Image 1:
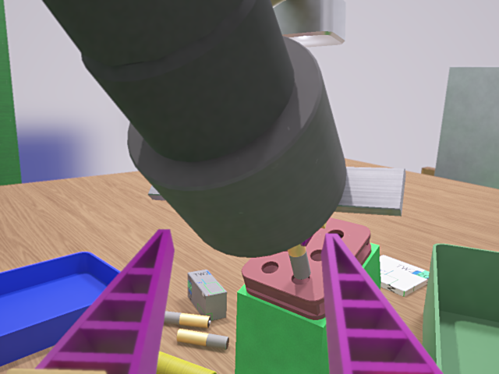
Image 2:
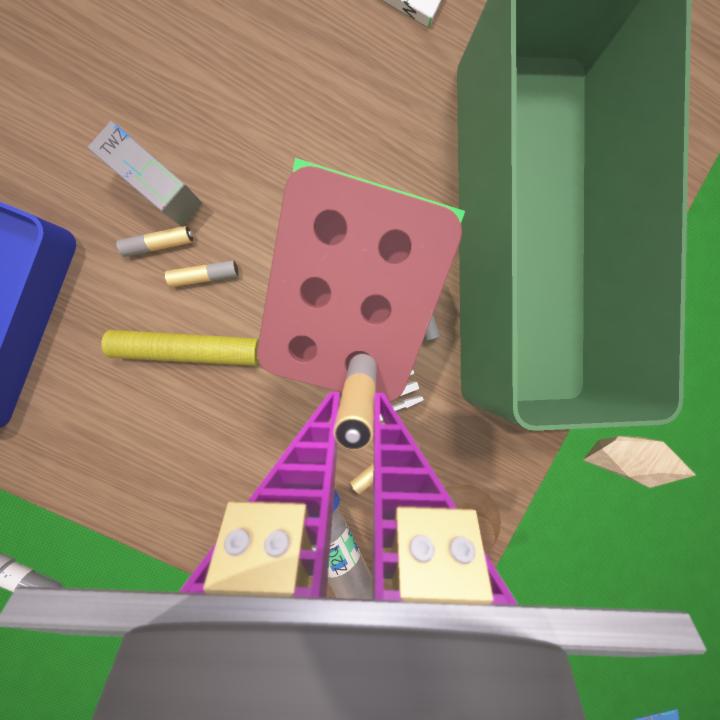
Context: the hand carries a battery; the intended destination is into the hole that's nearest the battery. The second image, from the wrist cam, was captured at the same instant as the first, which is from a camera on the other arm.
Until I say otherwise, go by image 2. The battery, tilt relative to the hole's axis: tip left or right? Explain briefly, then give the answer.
Tip at (362, 366)
30 mm back along its center line: (356, 407)
If it were straight, that would be at (361, 407)
The difference has a component of 4.2 px left
At about 3.33 px/mm, that's 4.2 / 3.33 = 1.3 mm
Its rear end leans asin(1.3 / 30) = 2° that way, so its tip points right
Answer: Right

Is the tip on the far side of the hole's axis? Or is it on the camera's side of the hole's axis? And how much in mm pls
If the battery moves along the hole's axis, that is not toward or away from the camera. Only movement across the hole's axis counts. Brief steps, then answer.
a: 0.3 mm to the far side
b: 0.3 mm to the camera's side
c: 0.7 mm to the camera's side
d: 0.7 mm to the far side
Image 2: tip at (362, 366), hole at (359, 364)
Image 1: tip at (302, 273), hole at (300, 277)
Let g be the gap along the axis, d the offset away from image 2's camera, and s the offset to the right in image 2
s ≈ 1.4 mm
In image 2 it looks 0.6 mm out along the axis: 0.41 g + 0.91 d - 0.01 s = 0.6
In image 1 it looks 2.2 mm out along the axis: 0.73 g - 0.61 d - 0.29 s = 2.2
Solving: g = 3.0 mm, d = -0.7 mm
Answer: c

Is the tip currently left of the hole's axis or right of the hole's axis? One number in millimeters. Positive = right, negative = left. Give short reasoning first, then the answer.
Tip at (362, 366), hole at (359, 364)
Gap along the axis ≈ 3.0 mm
Pushed straight in, it lands at (363, 363)
Its miss has a component of 3.7 px right
Scale that way ≈ 2.56 px/mm
Offset = 3.7 / 2.56 = 1.4 mm
Answer: 1.4
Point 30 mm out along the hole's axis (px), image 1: (293, 238)
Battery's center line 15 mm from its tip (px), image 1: (297, 254)
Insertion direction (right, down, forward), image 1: [0.19, 0.84, 0.51]
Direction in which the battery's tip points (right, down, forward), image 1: [0.23, 0.84, 0.49]
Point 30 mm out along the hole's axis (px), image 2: (356, 403)
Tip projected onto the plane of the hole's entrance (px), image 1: (302, 277)
